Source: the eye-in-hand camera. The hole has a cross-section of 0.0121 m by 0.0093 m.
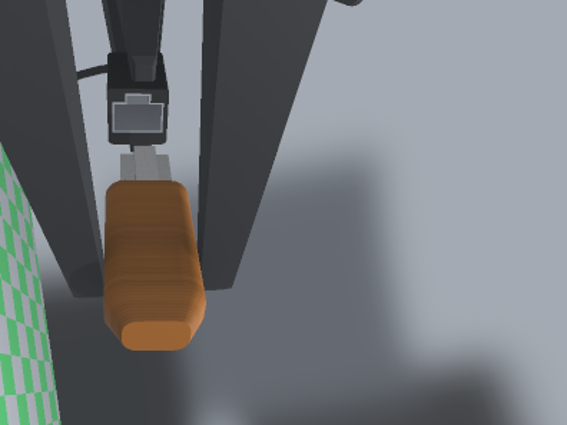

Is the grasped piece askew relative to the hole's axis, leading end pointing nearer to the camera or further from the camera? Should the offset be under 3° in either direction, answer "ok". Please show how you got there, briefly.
Leading end at [143, 165]
50 mm back along its center line: [154, 316]
If it were straight, that would be at [154, 316]
The difference has a component of 0.0 px further from the camera
At about 3.75 px/mm, that's 0.0 / 3.75 = 0.0 mm
Its tail end leans asin(0.0 / 50) = 0° that way
=> ok
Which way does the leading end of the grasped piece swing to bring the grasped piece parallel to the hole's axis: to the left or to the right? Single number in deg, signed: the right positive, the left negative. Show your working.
Leading end at [143, 165]
50 mm back along its center line: [154, 316]
If it were straight, that would be at [154, 316]
The difference has a component of 0.0 px to the left
At about 5.58 px/mm, that's 0.0 / 5.58 = 0.0 mm
Its tail end leans asin(0.0 / 50) = 0° that way
=> 0
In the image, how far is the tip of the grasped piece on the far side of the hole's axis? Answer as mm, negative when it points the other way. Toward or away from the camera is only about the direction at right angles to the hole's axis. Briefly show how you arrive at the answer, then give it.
Leading end at [143, 165], hole at [137, 117]
Gap along the axis ≈ 13.6 mm
Pushed straight in, it lands at [141, 137]
Its miss has a component of 20.4 px further from the camera
Scale that way ≈ 3.61 px/mm
Offset = 20.4 / 3.61 = 5.7 mm
=> 5.7
